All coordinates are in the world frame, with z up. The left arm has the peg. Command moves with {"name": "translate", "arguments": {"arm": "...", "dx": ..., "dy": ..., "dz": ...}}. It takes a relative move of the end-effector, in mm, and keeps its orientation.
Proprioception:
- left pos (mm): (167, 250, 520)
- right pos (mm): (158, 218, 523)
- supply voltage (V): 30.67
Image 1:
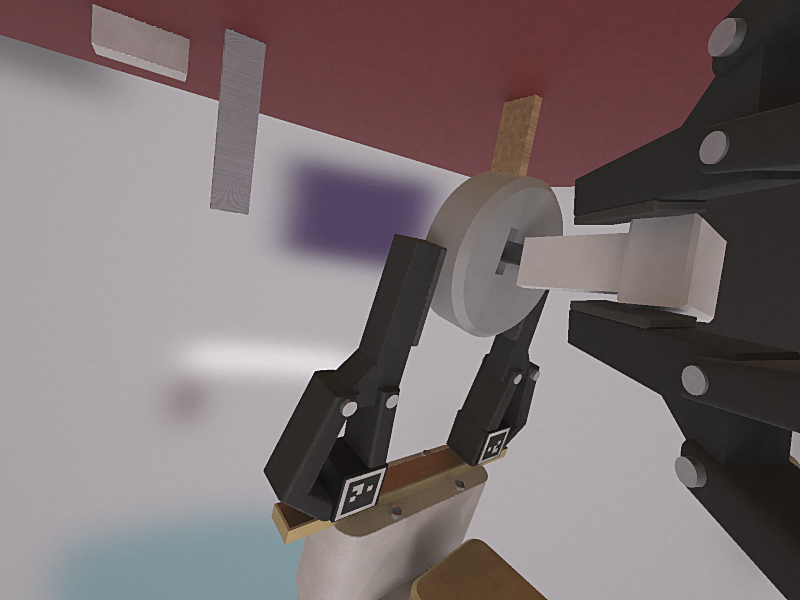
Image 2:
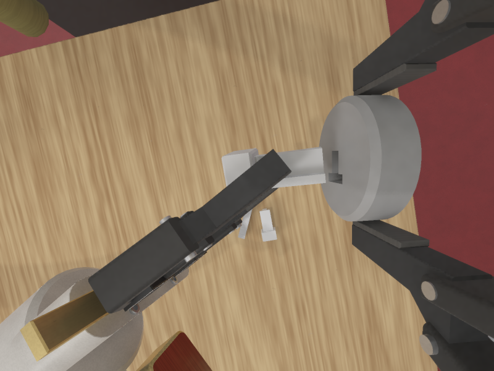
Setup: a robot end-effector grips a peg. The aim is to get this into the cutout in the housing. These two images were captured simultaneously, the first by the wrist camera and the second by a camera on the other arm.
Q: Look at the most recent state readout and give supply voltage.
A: 30.67 V
